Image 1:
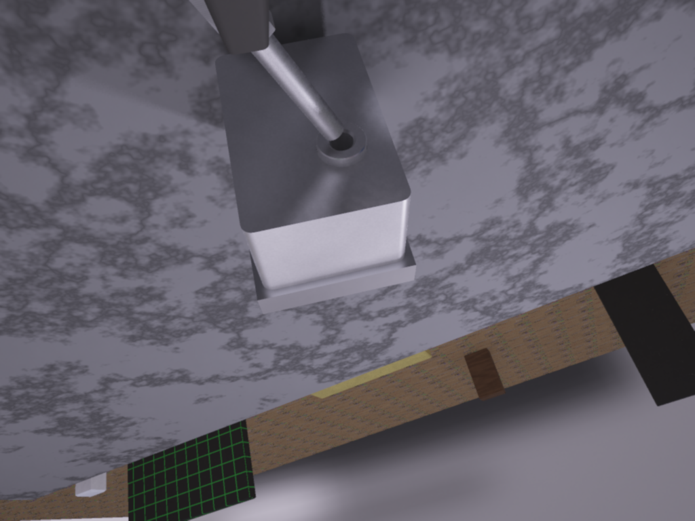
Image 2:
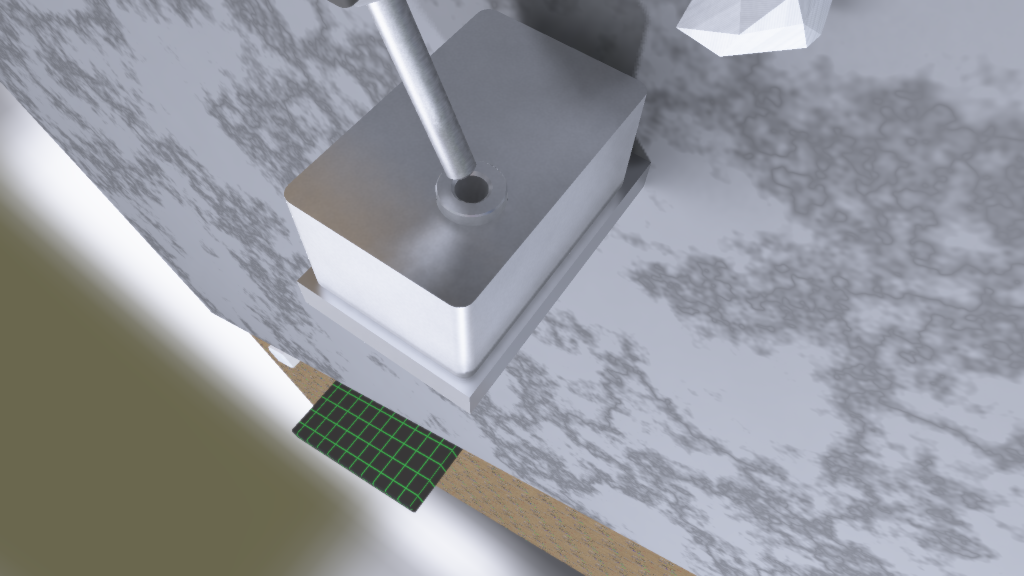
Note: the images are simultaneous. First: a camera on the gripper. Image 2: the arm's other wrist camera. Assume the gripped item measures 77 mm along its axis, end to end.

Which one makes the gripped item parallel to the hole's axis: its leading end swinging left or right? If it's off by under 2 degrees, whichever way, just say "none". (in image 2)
Left
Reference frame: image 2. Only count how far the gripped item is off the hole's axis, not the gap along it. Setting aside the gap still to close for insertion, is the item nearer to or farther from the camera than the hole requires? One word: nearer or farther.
farther
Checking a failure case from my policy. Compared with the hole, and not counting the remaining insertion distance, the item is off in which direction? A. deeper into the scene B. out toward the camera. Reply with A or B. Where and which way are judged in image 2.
A
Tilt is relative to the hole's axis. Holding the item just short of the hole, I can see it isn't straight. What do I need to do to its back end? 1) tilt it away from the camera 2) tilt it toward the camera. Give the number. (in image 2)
2
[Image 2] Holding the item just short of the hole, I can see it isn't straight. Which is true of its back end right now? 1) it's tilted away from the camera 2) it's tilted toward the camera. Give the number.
1
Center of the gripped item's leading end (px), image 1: (334, 132)
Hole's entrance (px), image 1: (341, 139)
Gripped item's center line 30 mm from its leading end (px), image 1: (287, 74)
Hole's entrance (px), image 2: (471, 186)
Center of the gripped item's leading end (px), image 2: (462, 172)
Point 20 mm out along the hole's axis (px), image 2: (470, 130)
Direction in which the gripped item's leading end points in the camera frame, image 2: [0.31, 0.68, 0.67]
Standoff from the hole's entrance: 5 mm
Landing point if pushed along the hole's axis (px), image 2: (463, 184)
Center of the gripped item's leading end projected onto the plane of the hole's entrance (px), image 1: (335, 142)
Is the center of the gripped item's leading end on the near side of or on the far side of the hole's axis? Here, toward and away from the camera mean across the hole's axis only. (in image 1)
Near side
